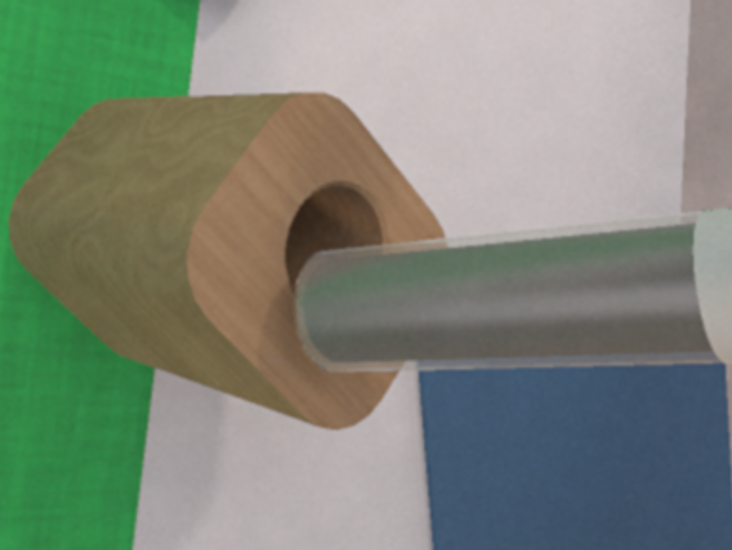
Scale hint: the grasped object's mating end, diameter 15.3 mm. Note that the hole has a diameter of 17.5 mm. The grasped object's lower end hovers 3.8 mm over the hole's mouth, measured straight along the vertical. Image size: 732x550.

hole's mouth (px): (338, 250)
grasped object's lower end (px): (323, 311)
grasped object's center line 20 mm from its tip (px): (469, 302)
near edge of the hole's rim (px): (289, 240)
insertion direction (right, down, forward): [-0.55, -0.02, 0.84]
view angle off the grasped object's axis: 58.2 deg
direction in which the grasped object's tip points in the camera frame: [-0.77, 0.15, 0.62]
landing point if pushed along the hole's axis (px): (304, 307)
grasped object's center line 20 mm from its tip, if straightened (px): (440, 337)

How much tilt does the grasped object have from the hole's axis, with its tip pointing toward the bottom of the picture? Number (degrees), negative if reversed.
13.2

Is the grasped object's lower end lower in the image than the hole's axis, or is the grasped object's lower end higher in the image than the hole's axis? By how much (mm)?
8.2 mm lower

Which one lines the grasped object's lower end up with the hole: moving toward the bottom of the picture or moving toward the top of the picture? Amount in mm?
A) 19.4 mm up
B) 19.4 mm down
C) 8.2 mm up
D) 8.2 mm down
C

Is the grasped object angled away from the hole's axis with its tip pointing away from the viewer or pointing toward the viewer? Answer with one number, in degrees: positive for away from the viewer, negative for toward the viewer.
-15.6

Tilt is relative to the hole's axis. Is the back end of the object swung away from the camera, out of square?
Yes

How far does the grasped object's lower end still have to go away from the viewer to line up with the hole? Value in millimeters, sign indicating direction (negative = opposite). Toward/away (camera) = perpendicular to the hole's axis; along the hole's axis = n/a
4.4

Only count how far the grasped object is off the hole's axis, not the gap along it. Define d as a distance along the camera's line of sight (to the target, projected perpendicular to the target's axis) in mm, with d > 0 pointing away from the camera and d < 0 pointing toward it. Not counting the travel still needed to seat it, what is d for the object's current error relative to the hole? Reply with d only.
-4.4
